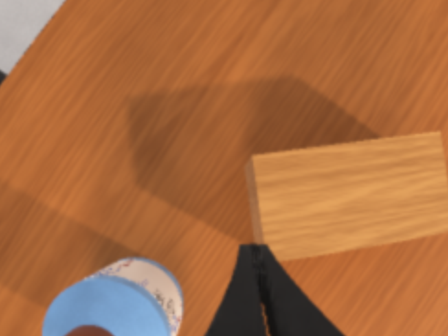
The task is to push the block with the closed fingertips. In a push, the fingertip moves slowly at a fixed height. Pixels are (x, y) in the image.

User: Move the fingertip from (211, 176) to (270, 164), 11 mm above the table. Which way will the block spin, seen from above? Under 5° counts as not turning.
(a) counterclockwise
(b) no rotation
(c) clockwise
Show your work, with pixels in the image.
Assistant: In the image, it goes mostly right.
The center of mass is at (342, 196). Projected to the push's height, it's at (332, 197).
The push's line passes above the center of mass.
Pushing right, above the center of mass, turns it clockwise.
Answer: c
